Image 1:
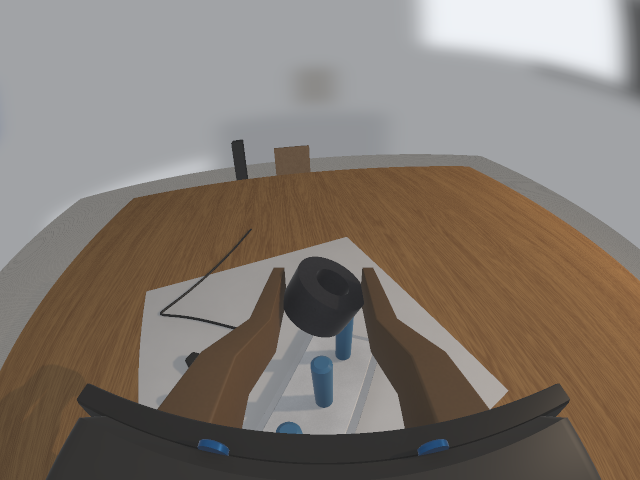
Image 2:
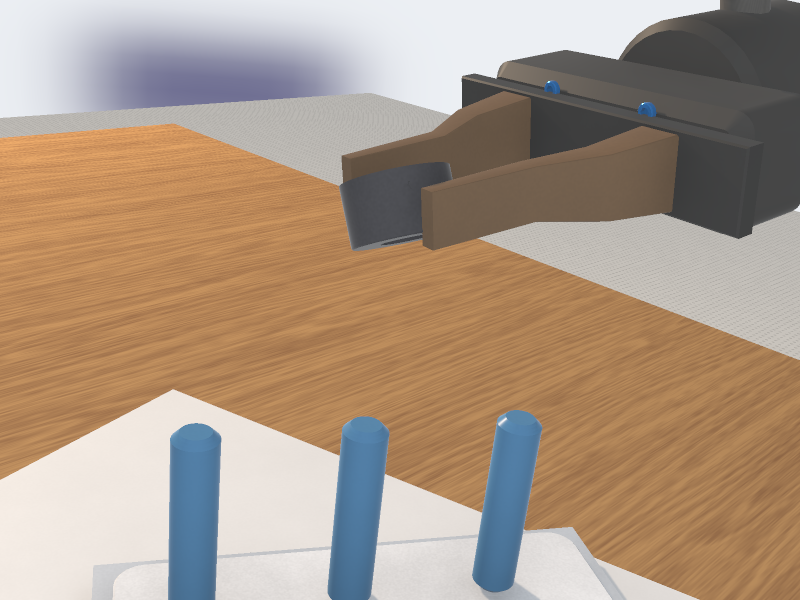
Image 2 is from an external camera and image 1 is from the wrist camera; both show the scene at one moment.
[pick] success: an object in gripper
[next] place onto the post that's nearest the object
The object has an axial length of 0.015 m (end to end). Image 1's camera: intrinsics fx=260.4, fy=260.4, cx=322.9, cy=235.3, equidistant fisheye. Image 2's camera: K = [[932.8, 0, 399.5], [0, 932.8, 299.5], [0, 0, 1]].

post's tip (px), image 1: (321, 362)
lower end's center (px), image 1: (314, 309)
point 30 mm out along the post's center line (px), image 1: (319, 328)
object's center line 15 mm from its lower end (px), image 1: (332, 282)
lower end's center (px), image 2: (407, 239)
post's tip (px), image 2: (366, 424)
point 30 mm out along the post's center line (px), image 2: (377, 315)
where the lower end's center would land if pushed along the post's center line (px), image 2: (386, 421)
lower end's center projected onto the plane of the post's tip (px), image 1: (319, 371)
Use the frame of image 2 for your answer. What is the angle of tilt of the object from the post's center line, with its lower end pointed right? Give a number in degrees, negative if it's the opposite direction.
17.6
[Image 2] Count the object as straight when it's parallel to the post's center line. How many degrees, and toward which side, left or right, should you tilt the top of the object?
17.6 degrees, right
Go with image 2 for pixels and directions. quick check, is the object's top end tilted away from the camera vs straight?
yes
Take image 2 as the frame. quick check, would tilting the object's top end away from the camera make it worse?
yes
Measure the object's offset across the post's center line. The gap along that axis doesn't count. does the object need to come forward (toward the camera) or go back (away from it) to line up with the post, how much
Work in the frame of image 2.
forward, 2.7 mm
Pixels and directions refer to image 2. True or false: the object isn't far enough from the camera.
False
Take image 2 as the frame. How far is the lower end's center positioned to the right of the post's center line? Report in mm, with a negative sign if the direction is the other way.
5.0
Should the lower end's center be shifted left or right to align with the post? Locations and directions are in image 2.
left
